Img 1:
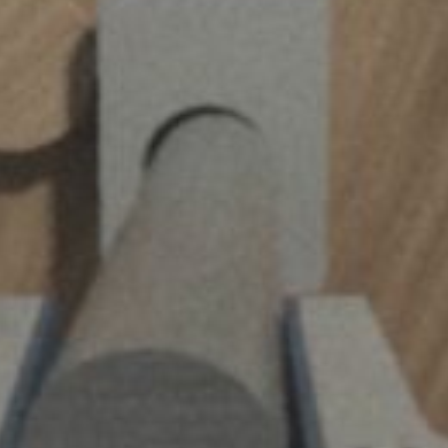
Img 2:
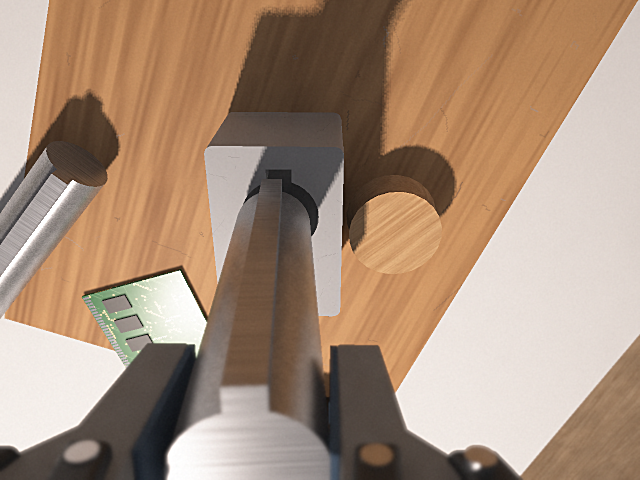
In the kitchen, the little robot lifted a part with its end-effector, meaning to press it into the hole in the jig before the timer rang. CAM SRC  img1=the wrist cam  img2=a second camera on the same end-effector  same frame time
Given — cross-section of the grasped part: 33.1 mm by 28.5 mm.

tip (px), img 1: (215, 177)
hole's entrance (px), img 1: (207, 171)
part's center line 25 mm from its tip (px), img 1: (209, 208)
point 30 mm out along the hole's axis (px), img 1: (207, 191)
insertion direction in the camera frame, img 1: [0.00, -0.14, 0.99]
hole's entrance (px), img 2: (280, 216)
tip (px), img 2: (273, 226)
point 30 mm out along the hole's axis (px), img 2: (273, 253)
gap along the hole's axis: 9 mm
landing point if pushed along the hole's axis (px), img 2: (275, 216)
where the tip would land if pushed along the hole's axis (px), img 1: (215, 171)
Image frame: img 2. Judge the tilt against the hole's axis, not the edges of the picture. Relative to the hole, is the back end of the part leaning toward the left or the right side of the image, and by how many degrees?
Toward the right side, 2.3 degrees
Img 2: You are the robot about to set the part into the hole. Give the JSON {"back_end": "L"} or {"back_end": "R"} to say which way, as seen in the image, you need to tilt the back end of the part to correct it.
{"back_end": "L"}
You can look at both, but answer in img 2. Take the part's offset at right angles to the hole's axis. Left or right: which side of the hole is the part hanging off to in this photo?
left
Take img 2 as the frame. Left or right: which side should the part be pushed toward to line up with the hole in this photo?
right
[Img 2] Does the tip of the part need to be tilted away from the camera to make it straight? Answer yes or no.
no
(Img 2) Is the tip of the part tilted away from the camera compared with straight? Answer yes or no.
yes
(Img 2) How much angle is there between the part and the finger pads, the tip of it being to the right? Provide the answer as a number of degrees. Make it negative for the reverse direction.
-3.7
